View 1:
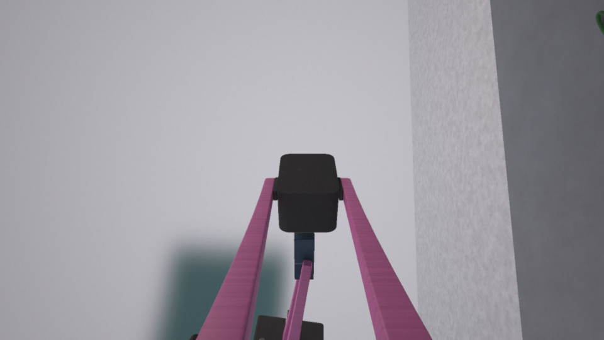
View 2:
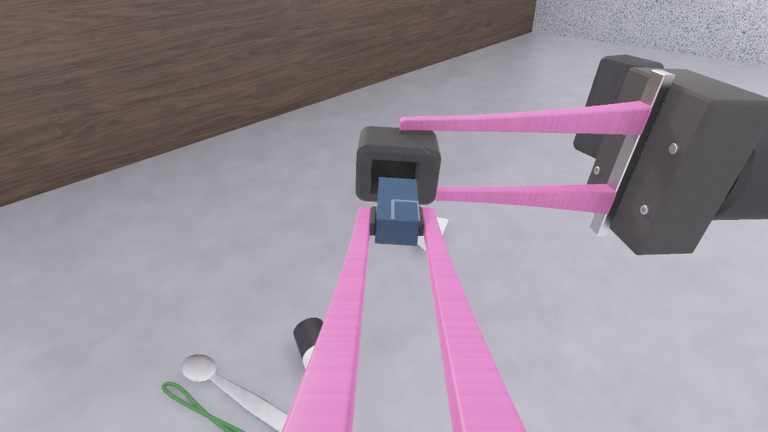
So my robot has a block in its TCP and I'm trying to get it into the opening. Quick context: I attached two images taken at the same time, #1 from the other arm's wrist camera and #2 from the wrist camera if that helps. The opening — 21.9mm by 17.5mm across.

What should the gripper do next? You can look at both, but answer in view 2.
It's lined up and straight, so push it straight in.
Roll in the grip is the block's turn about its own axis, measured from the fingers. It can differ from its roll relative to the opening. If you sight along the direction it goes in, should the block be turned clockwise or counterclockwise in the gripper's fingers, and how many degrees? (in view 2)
Counterclockwise, 4 degrees
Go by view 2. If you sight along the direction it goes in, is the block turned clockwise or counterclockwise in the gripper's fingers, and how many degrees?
Clockwise, 4 degrees
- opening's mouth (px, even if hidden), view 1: [307, 210]
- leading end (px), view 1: [304, 229]
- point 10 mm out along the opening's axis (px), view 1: [307, 224]
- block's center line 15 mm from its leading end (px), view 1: [304, 249]
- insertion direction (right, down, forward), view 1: [0.00, -0.86, -0.52]
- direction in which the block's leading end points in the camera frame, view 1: [0.00, -0.86, -0.52]
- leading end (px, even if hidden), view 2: [396, 189]
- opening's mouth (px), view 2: [394, 178]
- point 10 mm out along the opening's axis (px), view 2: [394, 188]
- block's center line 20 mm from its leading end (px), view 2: [396, 214]
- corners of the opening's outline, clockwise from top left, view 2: [371, 159], [420, 162], [416, 196], [369, 193]
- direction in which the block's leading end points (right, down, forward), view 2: [0.02, -0.54, 0.84]
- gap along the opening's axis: 13.3 mm
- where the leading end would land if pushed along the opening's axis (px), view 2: [396, 175]
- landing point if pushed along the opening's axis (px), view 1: [304, 210]
